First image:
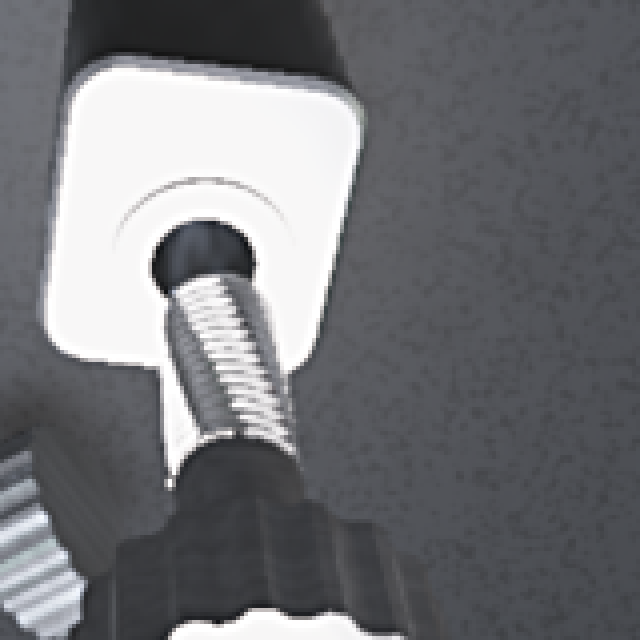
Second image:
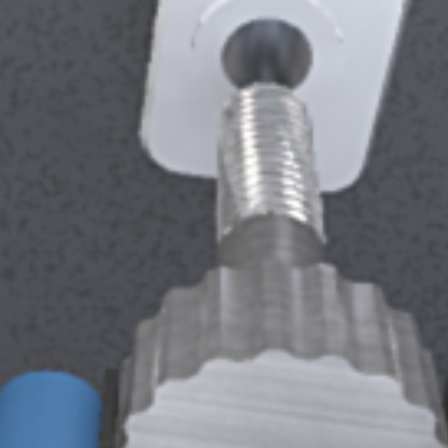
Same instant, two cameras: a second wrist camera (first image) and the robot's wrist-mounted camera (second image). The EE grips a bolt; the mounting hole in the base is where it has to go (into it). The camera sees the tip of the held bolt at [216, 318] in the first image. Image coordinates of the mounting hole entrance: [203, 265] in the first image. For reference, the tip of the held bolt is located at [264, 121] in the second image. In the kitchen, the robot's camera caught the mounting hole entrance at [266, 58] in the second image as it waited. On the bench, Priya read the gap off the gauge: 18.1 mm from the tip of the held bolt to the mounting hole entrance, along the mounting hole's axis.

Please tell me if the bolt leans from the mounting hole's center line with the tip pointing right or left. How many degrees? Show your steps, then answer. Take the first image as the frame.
Tip at [216, 318]
50 mm back along its center line: [246, 570]
If it were straight, that would be at [246, 570]
The difference has a component of 0.0 px left
At about 9.25 px/mm, that's 0.0 / 9.25 = 0.0 mm
Its back end leans asin(0.0 / 50) = 0° that way
Answer: 0 degrees
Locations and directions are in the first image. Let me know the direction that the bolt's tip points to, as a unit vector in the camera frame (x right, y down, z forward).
[0.00, -0.47, 0.88]
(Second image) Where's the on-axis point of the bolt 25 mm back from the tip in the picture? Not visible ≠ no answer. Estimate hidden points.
[268, 209]
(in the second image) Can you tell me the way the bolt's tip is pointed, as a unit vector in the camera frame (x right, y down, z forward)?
[0.06, -0.45, 0.89]
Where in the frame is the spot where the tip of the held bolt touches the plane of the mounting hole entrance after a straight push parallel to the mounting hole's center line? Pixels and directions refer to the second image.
[262, 69]
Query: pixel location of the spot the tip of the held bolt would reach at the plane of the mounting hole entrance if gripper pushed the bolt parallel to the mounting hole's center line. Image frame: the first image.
[208, 253]
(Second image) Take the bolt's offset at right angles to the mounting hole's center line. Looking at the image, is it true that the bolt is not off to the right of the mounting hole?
Yes
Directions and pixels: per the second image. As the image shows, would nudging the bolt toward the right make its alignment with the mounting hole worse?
No
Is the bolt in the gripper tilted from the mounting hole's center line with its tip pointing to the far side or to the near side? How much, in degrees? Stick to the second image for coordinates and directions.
0 degrees
